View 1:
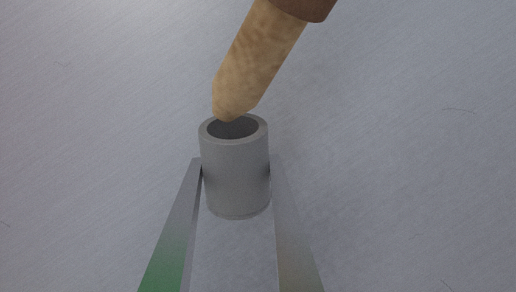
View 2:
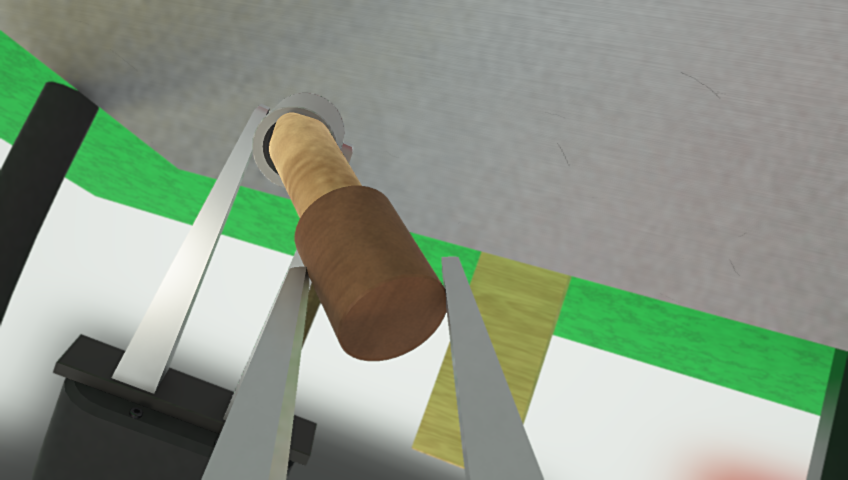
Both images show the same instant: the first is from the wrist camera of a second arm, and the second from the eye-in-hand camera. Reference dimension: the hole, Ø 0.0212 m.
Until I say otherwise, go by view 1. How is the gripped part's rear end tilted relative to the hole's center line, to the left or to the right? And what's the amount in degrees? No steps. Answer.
28 deg right
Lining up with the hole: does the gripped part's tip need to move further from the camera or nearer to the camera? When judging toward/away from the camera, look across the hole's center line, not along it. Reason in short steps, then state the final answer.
View 1: leading end at (222, 113), hole at (232, 126)
View 2: leading end at (289, 125), hole at (294, 148)
Let g be the gap along the axis, d the offset away from view 1's camera, and s the offset to the right in view 1
s ≈ -3.6 mm
In view 1 it looks 5.7 mm out along the axis: 0.89 g + 0.45 d = 5.7
In view 2 it looks -5.5 mm out along the axis: 0.24 g - 0.94 d - 0.24 s = -5.5
Solving: g = 2.6 mm, d = 7.4 mm
Final answer: nearer
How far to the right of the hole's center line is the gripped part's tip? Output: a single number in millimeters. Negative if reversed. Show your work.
Leading end at (222, 113), hole at (232, 126)
Gap along the axis ≈ 2.7 mm
Pushed straight in, it lands at (223, 119)
Its miss has a component of 8.9 px to the left
Scale that way ≈ 2.45 px/mm
Offset = 8.9 / 2.45 = 3.6 mm
Final answer: -3.6
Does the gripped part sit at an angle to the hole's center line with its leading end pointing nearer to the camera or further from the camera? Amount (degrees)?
14 deg further
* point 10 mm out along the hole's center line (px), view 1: (231, 104)
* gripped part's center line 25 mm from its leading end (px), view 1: (249, 66)
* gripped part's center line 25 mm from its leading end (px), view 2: (312, 167)
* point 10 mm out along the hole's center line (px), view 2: (290, 155)
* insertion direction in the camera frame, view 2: [-0.03, -0.31, 0.95]
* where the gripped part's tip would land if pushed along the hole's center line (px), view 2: (291, 124)
